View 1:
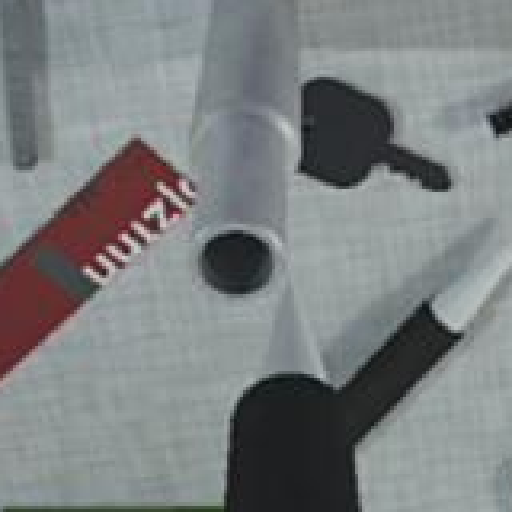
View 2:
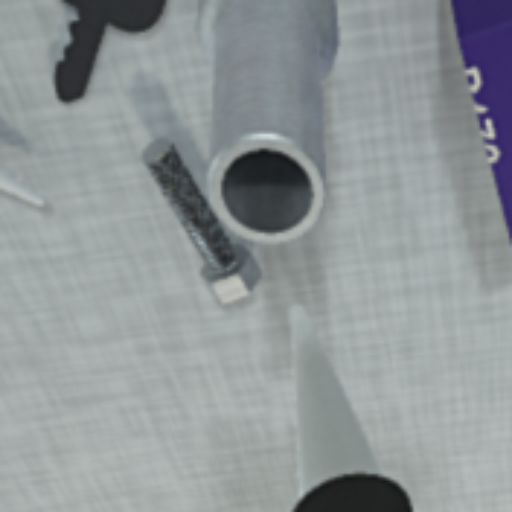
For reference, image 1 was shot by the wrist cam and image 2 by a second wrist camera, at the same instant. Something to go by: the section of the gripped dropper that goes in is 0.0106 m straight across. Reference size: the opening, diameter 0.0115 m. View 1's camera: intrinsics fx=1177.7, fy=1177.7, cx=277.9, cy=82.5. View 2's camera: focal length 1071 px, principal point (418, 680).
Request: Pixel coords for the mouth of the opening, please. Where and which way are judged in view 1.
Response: (236, 263)
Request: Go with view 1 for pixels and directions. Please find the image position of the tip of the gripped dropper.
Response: (289, 292)
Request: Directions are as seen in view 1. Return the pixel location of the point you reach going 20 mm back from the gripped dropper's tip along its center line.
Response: (290, 362)
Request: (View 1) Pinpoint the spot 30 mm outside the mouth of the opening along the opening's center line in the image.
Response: (227, 392)
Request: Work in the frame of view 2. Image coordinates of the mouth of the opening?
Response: (267, 192)
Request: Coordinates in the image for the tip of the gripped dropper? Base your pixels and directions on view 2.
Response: (297, 311)
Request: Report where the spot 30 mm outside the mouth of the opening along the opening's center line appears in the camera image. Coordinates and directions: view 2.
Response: (266, 353)
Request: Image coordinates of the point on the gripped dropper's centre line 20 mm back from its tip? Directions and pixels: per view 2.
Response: (326, 423)
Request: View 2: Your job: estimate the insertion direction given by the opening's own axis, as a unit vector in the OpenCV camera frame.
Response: [-0.07, -0.84, 0.54]
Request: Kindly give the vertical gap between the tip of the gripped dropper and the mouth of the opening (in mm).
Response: 12.7
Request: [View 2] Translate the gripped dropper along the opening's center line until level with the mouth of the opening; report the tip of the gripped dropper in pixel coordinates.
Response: (296, 248)
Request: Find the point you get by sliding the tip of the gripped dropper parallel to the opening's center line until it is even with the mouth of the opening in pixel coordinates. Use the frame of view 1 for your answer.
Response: (289, 244)
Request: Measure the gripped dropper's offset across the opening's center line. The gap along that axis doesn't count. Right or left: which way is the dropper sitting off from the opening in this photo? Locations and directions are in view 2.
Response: right
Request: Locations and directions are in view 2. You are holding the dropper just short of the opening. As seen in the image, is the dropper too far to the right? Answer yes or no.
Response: Yes
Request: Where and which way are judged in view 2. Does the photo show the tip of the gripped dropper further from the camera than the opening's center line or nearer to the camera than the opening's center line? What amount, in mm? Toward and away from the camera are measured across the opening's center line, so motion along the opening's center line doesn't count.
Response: 7.8 mm further
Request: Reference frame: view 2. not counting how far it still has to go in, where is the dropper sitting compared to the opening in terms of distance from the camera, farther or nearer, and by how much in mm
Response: farther, 7.8 mm
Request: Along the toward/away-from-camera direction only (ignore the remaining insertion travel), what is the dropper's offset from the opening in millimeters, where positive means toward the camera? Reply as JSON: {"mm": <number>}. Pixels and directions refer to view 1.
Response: {"mm": 3.7}
